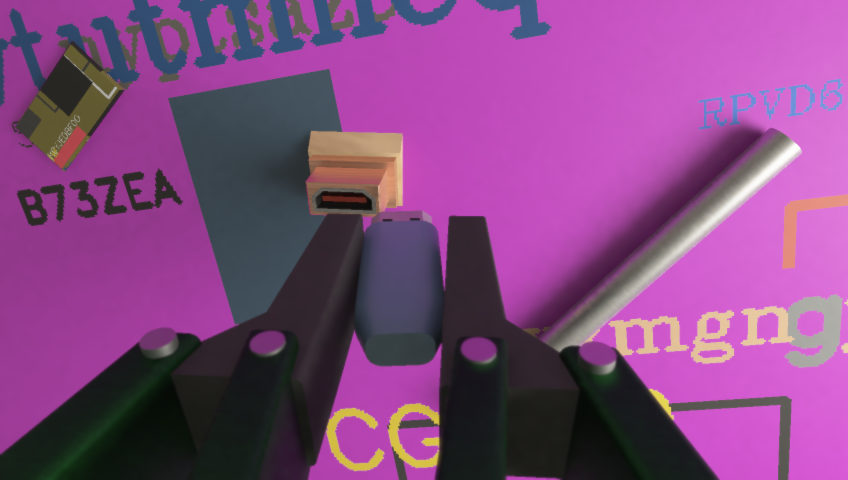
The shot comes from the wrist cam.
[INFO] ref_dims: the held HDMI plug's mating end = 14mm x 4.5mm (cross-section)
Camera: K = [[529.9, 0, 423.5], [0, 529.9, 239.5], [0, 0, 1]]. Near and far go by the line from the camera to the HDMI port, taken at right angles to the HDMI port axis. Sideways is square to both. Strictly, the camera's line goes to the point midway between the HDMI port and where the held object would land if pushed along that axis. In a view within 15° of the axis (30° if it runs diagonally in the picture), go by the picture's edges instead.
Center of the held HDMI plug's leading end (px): (401,218)
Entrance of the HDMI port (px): (343,200)
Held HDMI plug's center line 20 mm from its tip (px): (401,269)
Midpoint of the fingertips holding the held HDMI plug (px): (406,251)
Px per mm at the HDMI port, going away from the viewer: 3.5
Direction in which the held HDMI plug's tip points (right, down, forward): [-0.03, -0.55, 0.84]
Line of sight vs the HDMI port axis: 30°
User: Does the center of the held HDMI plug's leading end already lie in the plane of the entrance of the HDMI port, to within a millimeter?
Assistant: No
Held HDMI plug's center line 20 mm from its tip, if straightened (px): (386,265)
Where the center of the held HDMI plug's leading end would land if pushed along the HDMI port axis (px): (406,204)
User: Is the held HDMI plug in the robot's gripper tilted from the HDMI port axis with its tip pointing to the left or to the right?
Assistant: Left
